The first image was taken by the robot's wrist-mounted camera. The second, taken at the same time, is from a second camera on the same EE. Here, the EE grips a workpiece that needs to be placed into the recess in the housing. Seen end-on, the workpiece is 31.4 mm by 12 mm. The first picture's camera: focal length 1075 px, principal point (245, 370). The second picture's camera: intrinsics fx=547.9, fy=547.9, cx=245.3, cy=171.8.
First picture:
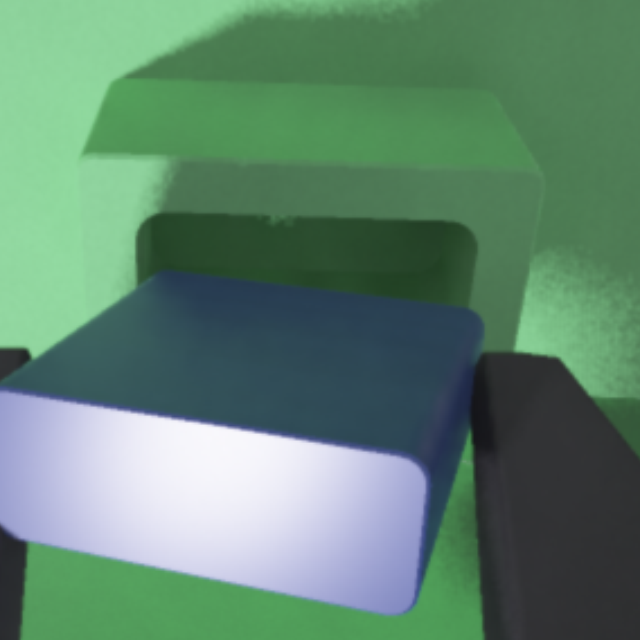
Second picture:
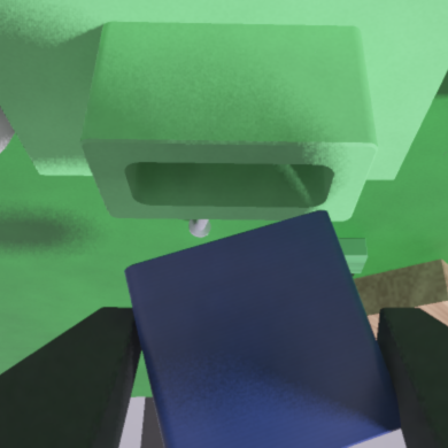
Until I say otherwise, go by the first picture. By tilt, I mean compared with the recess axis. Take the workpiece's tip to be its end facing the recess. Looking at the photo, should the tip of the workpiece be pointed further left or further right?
It should be pointed further left.

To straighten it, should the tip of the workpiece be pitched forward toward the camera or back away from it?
The tip should be pitched forward toward the camera.

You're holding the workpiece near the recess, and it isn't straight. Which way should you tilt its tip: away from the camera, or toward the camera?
toward

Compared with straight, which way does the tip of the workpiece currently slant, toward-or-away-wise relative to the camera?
Away from the camera

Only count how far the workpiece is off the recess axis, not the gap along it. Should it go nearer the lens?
Yes
